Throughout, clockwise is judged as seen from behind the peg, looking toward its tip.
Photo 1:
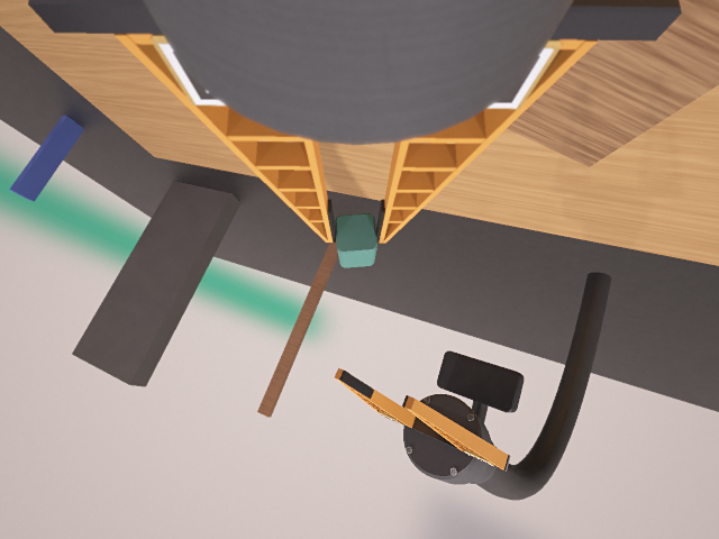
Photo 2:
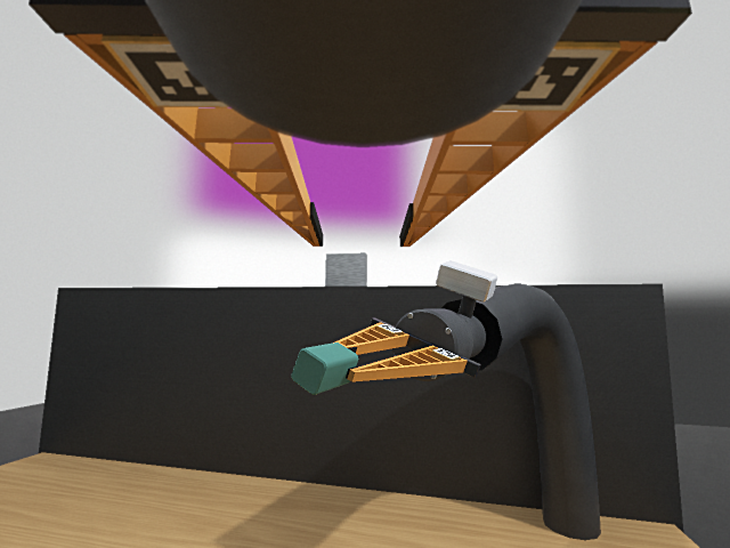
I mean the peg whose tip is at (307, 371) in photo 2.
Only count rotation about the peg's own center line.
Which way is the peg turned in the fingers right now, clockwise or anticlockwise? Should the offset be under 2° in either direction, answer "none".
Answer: anticlockwise
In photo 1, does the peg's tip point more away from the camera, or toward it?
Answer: away
